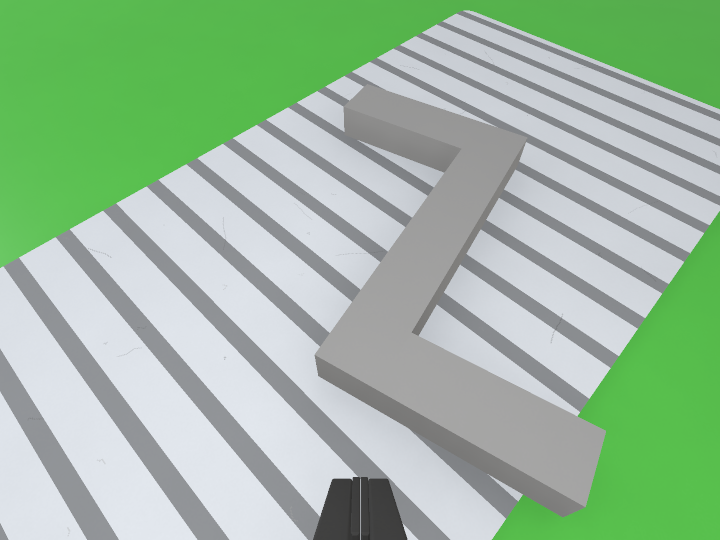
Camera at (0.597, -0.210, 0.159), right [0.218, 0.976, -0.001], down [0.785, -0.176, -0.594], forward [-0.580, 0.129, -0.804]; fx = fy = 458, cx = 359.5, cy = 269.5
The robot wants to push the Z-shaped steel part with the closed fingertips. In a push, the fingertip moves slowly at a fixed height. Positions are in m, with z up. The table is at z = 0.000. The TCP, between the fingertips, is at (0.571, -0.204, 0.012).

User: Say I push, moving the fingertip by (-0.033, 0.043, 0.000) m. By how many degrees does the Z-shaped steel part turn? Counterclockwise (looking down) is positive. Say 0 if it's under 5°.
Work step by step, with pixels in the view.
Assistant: The push goes from (360, 493) to (459, 361).
In the view, it goes mostly up.
The center of mass is at (437, 240). Projected to the push's height, it's at (438, 234).
The push's line passes right of the center of mass.
Pushing up, right of the center of mass, turns it counterclockwise.
Answer: 9
